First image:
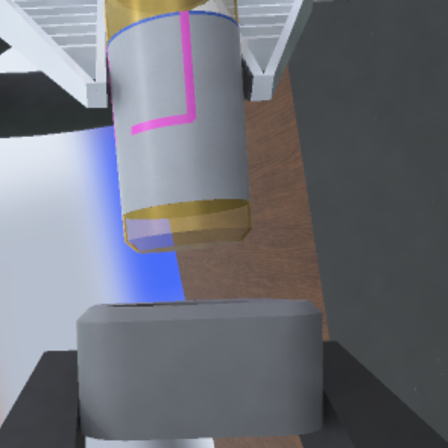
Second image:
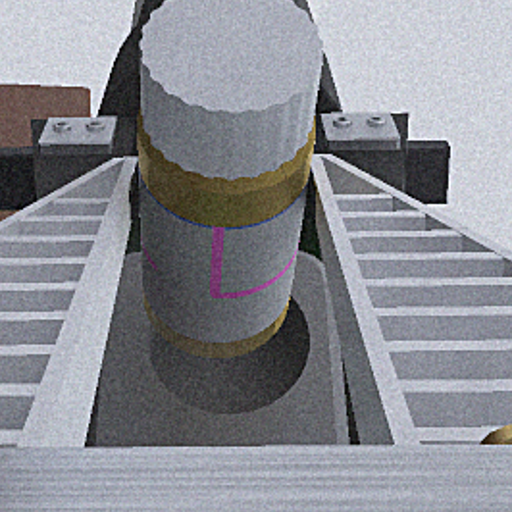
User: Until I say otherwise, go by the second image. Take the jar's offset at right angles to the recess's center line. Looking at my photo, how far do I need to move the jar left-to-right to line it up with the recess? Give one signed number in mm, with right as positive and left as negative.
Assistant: +2 mm

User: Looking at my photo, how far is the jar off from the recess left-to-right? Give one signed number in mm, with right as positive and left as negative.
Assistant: -2 mm

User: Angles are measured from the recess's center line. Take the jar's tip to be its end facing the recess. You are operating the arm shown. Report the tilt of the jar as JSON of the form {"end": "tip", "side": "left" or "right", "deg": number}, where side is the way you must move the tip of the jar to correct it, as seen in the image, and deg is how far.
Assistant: {"end": "tip", "side": "right", "deg": 3}

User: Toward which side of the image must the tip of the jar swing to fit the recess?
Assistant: Right

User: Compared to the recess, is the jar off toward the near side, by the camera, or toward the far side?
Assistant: Toward the far side, 1 mm.

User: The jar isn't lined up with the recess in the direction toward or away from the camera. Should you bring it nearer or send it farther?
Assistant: Nearer
